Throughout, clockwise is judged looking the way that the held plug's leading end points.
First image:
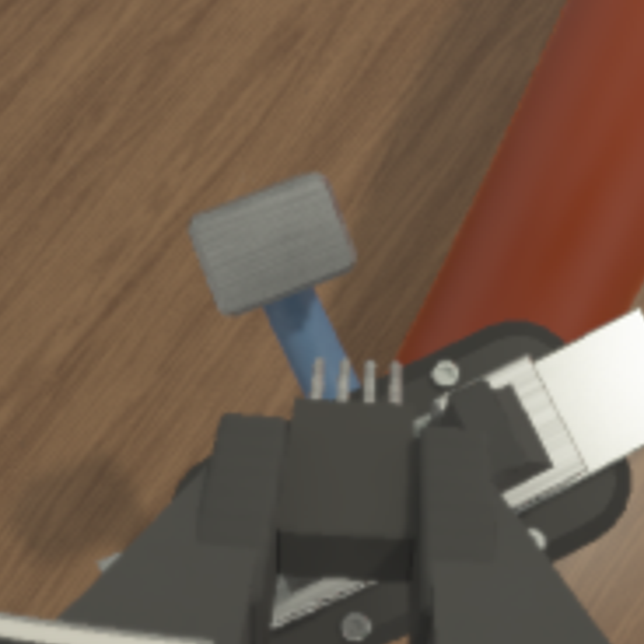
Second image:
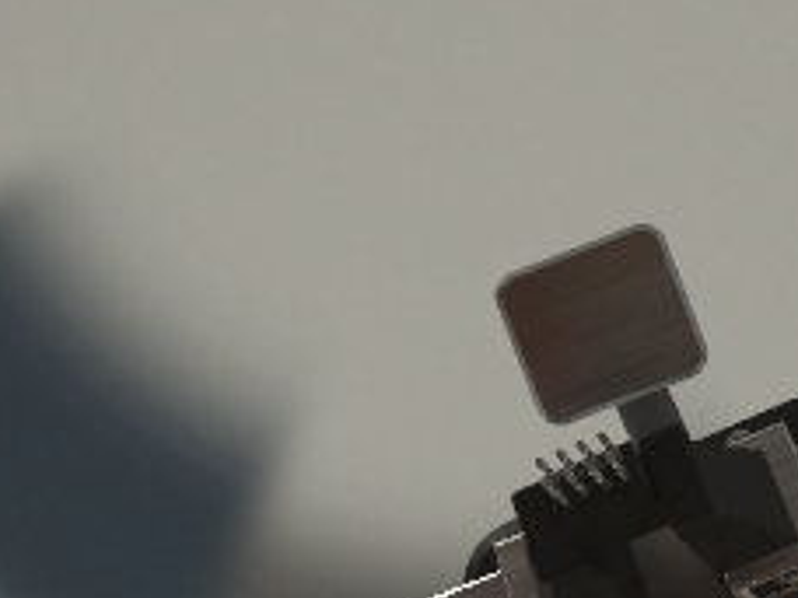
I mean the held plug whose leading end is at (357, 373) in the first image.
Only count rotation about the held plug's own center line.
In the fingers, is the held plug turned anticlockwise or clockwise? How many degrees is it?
1° anticlockwise
